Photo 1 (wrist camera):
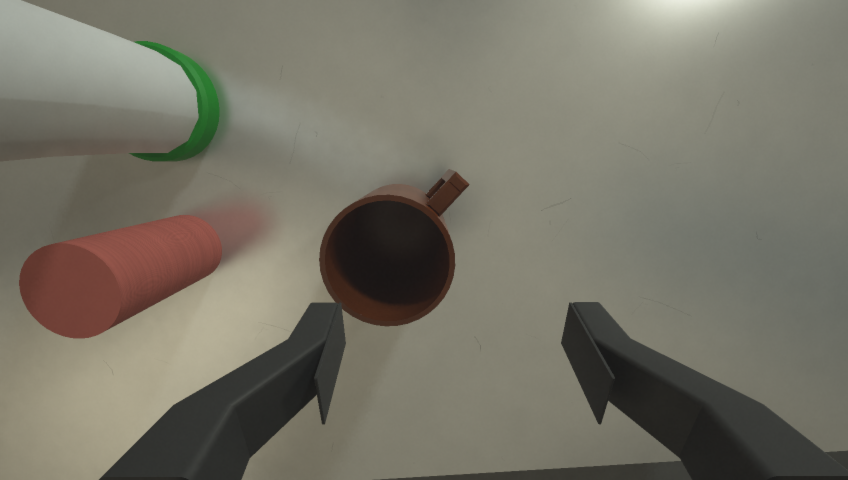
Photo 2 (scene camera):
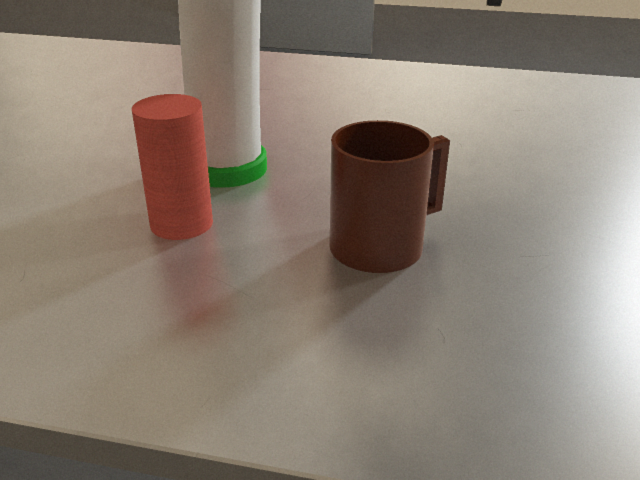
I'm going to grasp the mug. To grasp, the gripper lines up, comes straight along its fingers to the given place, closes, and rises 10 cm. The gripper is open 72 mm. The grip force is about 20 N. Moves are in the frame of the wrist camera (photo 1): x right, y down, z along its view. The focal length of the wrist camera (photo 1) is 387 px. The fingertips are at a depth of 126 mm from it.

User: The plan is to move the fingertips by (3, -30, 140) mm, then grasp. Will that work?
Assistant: Yes

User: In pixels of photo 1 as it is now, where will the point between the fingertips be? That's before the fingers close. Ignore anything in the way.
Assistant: (443, 235)

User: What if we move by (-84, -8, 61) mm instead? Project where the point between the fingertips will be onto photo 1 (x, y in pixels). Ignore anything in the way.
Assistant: (271, 280)

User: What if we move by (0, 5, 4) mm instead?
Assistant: (451, 335)

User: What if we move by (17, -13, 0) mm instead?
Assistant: (505, 282)

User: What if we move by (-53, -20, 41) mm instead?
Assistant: (325, 257)
